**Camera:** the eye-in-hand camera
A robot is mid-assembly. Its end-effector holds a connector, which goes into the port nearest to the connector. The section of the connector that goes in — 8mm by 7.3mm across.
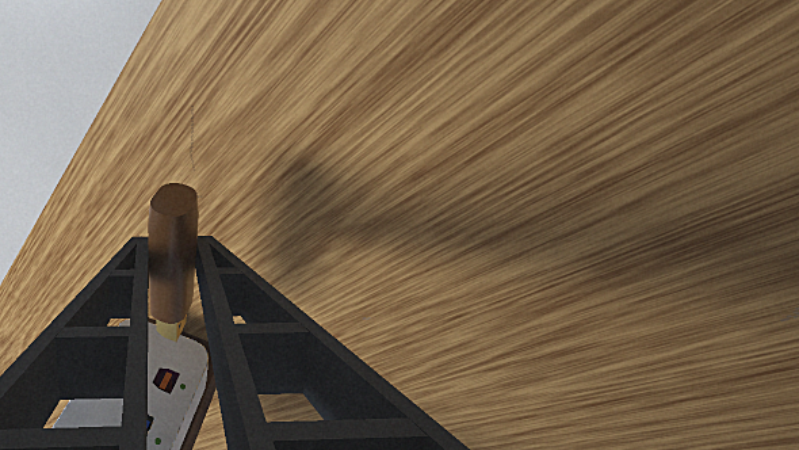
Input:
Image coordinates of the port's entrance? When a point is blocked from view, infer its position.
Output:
(165, 379)
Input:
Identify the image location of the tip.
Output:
(170, 328)
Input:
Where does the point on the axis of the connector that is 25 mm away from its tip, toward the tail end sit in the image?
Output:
(172, 275)
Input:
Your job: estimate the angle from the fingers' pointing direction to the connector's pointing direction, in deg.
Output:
69
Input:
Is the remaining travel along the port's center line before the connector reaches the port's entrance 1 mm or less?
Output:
No
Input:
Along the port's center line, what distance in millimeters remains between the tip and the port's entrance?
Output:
30 mm
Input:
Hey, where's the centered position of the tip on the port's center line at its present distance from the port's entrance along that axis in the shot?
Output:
(166, 328)
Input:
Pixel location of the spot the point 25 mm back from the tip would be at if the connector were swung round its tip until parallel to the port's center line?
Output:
(172, 275)
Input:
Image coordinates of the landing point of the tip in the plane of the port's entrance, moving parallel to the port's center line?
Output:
(169, 378)
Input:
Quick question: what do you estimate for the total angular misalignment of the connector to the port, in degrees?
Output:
0
